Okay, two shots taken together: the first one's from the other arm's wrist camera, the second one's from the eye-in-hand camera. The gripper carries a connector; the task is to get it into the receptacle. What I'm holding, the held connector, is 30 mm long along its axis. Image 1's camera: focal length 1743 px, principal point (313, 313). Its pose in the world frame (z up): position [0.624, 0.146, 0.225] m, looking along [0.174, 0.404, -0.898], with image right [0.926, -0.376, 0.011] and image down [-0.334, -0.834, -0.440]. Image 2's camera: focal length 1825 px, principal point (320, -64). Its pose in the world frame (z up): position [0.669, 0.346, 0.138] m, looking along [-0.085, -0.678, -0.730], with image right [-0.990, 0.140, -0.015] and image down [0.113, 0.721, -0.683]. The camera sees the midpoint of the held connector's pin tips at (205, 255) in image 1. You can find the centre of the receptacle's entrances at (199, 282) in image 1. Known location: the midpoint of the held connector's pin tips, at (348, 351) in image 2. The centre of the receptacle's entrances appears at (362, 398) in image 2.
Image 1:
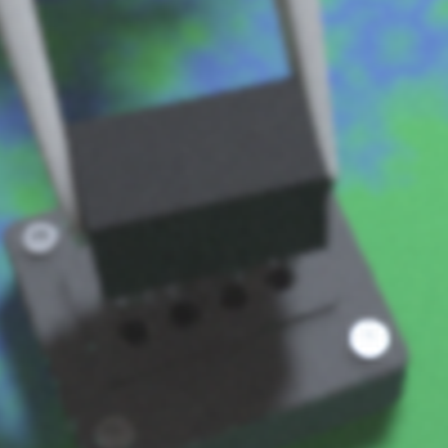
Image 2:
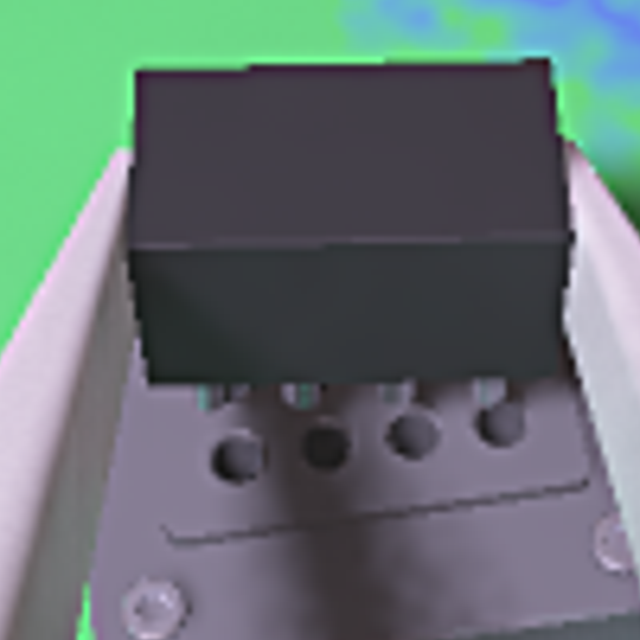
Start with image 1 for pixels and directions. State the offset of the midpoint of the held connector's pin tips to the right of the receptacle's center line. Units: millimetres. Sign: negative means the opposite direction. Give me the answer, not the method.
1.3
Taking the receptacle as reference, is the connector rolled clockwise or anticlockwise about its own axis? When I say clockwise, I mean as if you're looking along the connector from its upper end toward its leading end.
clockwise
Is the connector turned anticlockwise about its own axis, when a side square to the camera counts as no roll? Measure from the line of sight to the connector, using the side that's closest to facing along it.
yes
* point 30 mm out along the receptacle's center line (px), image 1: (188, 183)
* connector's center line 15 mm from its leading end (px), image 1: (200, 205)
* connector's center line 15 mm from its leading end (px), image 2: (347, 256)
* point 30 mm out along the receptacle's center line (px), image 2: (363, 210)
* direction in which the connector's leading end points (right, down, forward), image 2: [0.02, 0.68, 0.73]
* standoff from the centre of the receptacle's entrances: 8.3 mm
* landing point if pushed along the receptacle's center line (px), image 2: (348, 398)
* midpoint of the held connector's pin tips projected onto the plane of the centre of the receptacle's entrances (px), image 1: (207, 281)
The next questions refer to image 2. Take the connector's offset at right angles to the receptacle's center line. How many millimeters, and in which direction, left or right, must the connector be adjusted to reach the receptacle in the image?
1.3 mm, right
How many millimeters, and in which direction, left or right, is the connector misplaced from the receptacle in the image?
1.3 mm, left
